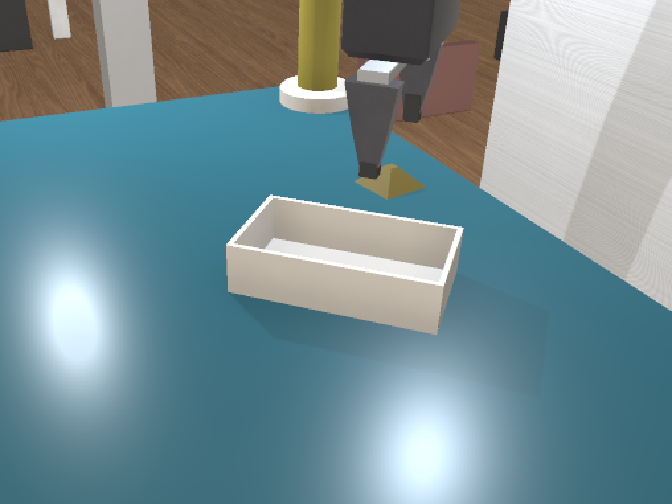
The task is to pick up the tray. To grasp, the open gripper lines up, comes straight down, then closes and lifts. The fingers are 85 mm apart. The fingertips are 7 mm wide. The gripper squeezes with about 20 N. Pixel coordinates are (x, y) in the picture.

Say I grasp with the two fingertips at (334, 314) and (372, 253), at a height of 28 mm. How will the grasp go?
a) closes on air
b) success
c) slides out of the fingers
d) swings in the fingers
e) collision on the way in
b
